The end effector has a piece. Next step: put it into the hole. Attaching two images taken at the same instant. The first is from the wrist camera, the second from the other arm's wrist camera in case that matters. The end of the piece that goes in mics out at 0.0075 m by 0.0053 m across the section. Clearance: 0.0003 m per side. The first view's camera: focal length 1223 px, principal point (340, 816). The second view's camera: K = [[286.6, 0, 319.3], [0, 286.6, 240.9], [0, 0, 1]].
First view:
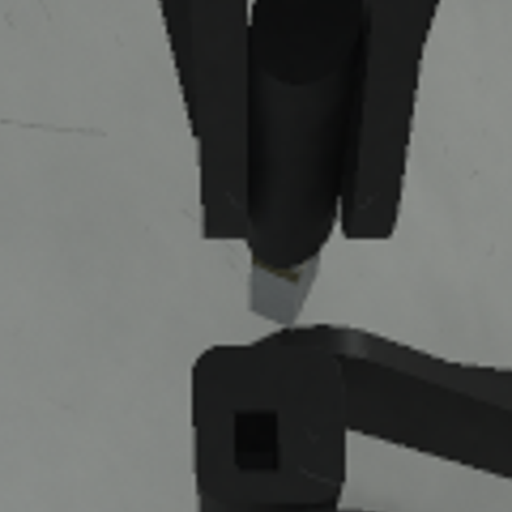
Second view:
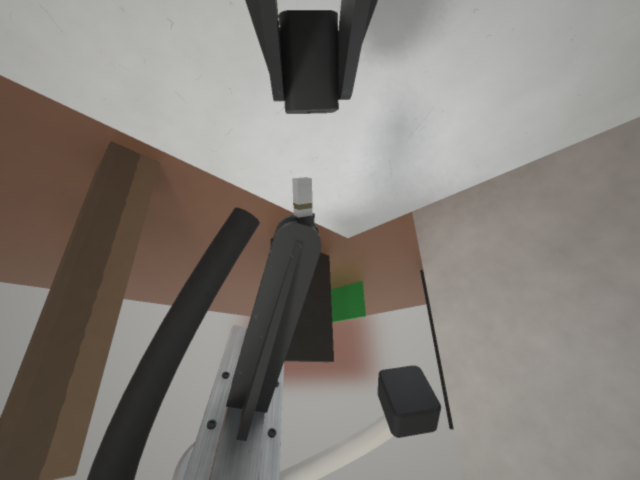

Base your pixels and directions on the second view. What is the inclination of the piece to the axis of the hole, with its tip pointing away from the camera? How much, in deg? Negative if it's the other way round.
0

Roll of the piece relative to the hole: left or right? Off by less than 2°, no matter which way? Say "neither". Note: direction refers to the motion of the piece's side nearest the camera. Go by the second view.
right

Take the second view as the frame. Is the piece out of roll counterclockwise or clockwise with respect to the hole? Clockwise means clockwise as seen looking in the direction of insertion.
clockwise

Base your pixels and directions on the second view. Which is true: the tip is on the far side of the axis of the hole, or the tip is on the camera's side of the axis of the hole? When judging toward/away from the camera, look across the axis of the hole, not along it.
camera's side

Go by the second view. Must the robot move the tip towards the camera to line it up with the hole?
no

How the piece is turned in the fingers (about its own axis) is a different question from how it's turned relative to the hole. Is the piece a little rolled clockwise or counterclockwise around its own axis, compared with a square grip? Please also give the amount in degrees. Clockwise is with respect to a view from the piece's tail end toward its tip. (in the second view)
clockwise, 25°
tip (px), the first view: (283, 293)
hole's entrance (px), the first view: (256, 440)
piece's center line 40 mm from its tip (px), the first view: (302, 63)
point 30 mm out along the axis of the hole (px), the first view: (261, 352)
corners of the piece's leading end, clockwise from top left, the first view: (275, 254), (317, 274), (292, 331), (249, 312)
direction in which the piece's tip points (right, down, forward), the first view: [-0.09, 0.05, 1.00]
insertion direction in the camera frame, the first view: [-0.09, 0.03, 1.00]
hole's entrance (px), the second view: (316, 112)
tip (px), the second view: (302, 178)
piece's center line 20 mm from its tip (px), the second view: (303, 220)
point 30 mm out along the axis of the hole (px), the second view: (318, 181)
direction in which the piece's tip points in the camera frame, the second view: [-0.01, -0.94, -0.34]
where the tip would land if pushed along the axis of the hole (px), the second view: (298, 112)
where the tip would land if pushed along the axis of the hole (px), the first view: (275, 384)

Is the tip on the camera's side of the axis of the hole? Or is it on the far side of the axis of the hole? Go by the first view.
far side

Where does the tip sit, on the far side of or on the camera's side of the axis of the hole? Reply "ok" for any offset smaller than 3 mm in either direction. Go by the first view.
far side

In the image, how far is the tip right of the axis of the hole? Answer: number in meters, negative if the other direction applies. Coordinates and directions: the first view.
0.0020

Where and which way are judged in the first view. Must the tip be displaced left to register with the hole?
yes
